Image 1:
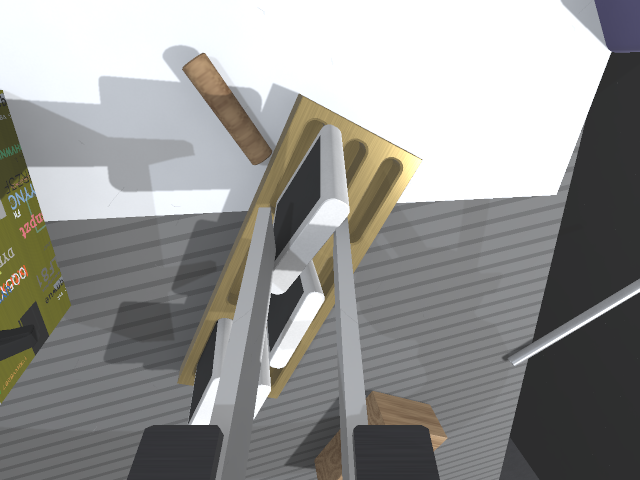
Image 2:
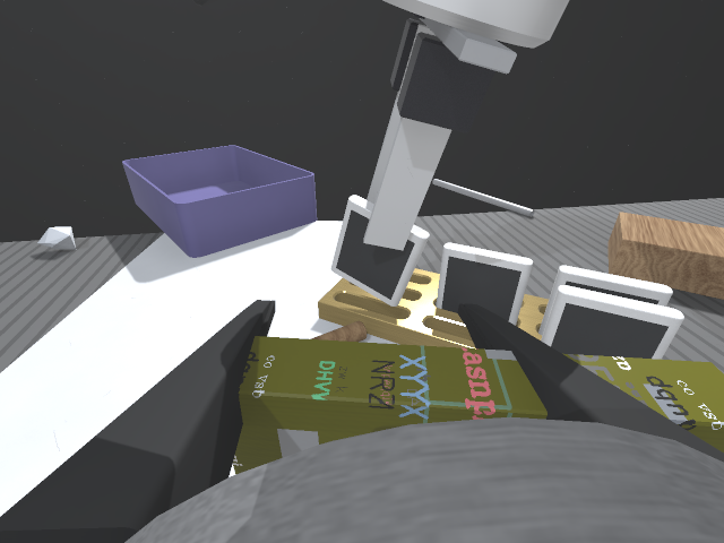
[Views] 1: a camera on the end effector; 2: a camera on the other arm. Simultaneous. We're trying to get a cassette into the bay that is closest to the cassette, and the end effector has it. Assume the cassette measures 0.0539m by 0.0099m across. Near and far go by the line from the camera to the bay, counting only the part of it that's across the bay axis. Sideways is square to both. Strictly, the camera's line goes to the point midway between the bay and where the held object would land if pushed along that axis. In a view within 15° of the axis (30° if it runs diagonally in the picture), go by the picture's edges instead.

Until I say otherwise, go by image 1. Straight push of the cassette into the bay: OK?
No. Tilt the cassette's tail end 15° to the right and 8° toward the viewer, pivoting on its leading end. Turn it 2° anticlockwise, as seen from its tail end. Shift the cassette 4.0 mm to the left and 2.9 mm away from the viewer. Then push it straight in.
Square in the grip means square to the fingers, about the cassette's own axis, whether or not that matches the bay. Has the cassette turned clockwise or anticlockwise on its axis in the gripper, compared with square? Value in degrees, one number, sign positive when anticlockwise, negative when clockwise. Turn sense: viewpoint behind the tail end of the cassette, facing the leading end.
-31
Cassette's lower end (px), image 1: [306, 171]
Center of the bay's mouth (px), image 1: [297, 171]
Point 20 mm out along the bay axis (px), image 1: [303, 184]
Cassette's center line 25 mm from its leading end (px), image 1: [304, 201]
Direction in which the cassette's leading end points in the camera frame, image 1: [0.00, -0.67, 0.74]
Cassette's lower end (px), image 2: [364, 285]
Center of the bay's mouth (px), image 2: [370, 304]
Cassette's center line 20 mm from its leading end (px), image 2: [371, 263]
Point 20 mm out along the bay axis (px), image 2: [370, 280]
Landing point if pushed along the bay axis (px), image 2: [364, 302]
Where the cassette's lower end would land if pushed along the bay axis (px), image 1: [302, 163]
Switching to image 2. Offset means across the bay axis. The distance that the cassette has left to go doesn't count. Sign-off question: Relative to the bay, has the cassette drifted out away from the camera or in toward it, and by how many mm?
Out away from the camera, 2.4 mm
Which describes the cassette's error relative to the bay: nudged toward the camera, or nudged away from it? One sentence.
It's nudged away from the camera.
